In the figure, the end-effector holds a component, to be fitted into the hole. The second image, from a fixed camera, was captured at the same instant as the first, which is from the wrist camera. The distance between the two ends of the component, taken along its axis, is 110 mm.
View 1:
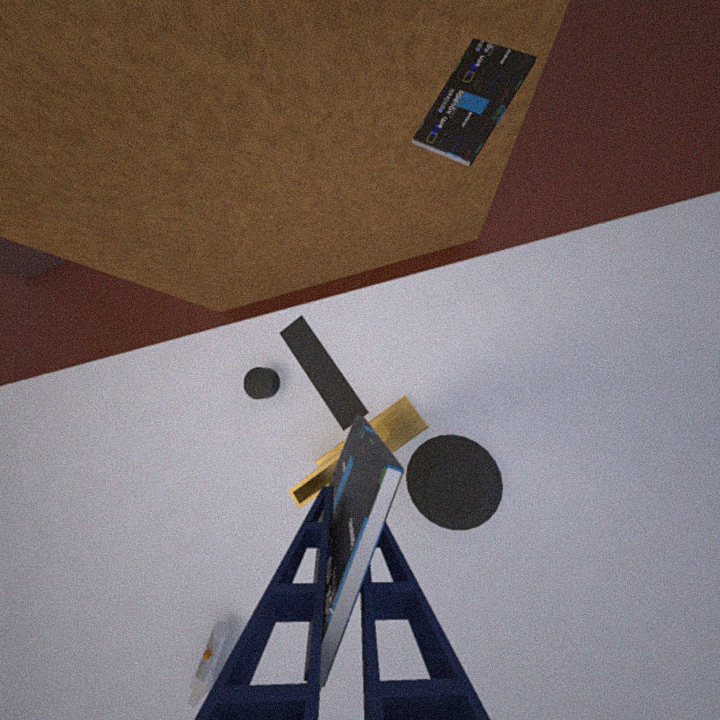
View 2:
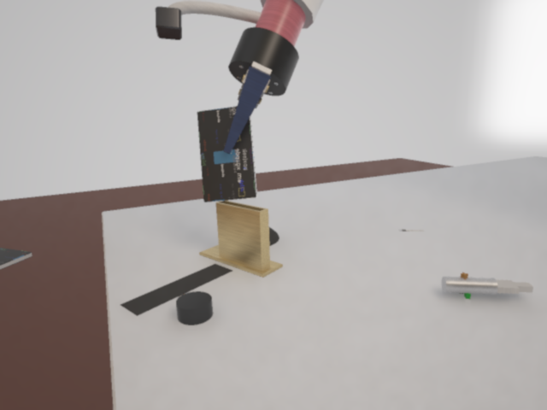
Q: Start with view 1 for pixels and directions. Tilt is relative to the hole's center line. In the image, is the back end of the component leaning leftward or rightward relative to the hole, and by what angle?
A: Rightward, 18°

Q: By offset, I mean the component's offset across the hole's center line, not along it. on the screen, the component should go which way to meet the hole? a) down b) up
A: a

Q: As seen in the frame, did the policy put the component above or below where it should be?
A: Above

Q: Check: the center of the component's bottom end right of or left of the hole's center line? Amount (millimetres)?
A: Right, 9.7 mm

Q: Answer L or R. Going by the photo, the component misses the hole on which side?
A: R

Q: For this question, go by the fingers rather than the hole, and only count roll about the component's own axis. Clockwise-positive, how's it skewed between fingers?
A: +20°

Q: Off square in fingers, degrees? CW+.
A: +20°

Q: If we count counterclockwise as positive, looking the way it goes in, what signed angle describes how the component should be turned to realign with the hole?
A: -32°

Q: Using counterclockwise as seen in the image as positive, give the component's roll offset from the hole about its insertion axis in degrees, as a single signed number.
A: 32

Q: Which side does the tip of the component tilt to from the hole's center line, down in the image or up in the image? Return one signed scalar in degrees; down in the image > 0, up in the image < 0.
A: -1

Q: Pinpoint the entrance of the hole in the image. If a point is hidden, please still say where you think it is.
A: (331, 472)

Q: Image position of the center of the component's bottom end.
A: (343, 459)

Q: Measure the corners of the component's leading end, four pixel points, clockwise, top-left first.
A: (357, 415), (362, 417), (328, 505), (322, 503)

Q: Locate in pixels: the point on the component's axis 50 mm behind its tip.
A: (346, 489)

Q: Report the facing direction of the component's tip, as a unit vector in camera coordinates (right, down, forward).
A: [-0.10, 0.06, 0.99]

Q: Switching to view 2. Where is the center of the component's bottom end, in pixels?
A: (230, 200)

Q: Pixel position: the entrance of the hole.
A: (241, 205)

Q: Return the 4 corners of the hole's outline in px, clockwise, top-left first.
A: (218, 202), (224, 200), (265, 209), (259, 211)

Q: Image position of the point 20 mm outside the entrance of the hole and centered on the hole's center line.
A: (240, 188)

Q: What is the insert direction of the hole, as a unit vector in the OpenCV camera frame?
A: [0.03, 0.96, 0.26]

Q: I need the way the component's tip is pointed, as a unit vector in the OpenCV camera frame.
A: [0.08, 1.00, -0.05]

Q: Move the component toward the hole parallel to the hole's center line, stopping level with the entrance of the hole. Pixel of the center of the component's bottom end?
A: (230, 204)

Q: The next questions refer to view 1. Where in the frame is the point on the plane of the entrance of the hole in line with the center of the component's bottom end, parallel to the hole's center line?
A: (345, 457)

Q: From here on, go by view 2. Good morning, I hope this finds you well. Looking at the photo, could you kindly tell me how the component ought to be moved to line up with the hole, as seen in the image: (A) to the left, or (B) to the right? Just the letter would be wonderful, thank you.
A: B

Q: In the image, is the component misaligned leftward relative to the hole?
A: Yes

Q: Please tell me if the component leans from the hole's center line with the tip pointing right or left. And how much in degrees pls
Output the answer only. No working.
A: Right, 1°
